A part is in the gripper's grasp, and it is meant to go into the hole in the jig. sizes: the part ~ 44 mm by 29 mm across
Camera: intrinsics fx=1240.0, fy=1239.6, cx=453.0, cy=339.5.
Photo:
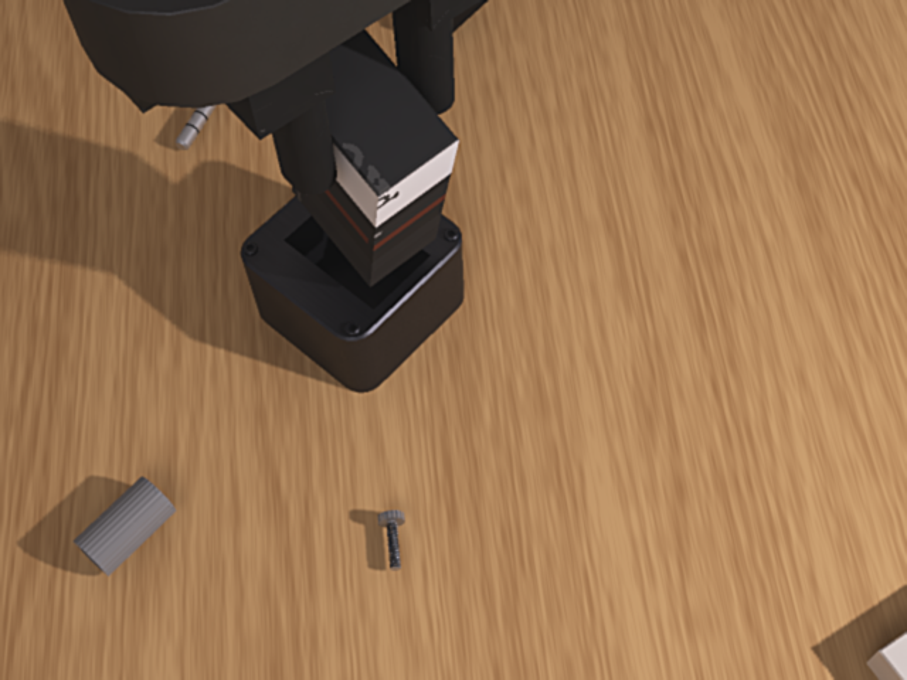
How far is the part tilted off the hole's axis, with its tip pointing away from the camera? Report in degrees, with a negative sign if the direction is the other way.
16
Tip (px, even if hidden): (363, 216)
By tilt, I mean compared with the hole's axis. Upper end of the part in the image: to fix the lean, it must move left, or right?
left
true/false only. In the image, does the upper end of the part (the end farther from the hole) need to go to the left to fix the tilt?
true
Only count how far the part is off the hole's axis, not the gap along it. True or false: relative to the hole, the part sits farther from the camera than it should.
True
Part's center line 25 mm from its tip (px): (365, 189)
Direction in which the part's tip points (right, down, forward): [-0.09, 0.25, 0.96]
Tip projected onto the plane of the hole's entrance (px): (367, 238)
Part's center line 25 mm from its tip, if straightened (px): (357, 172)
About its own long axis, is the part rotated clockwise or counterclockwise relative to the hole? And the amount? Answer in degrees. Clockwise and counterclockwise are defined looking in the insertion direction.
Clockwise, 9°
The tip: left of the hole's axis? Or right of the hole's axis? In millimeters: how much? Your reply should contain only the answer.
Right, 4.3 mm
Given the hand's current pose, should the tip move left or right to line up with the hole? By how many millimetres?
Left, 4.3 mm
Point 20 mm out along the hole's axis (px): (351, 215)
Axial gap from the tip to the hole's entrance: 13.7 mm
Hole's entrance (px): (356, 247)
